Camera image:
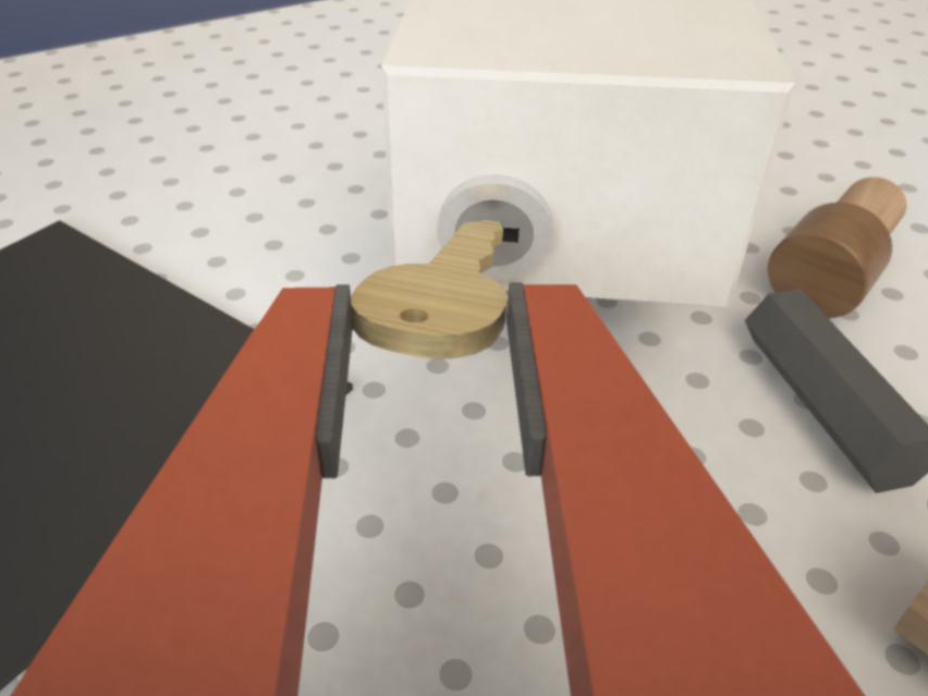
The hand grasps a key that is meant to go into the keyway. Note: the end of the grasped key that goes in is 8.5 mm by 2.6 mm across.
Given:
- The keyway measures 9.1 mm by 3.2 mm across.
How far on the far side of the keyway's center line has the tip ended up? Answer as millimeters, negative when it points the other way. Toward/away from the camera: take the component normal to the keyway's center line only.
-4.1
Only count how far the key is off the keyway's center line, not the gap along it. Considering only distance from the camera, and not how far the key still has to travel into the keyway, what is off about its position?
It is too close to the camera
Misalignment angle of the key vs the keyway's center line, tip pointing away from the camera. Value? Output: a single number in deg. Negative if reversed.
11
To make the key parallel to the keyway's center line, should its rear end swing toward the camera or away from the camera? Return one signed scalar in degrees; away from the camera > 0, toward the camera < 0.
11
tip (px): [491, 228]
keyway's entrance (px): [494, 233]
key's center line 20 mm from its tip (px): [457, 272]
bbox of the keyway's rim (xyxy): [469, 225, 519, 242]
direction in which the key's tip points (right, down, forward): [0.34, -0.43, 0.84]
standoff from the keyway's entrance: 4.3 mm
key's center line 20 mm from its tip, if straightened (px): [482, 298]
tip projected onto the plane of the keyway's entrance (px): [493, 214]
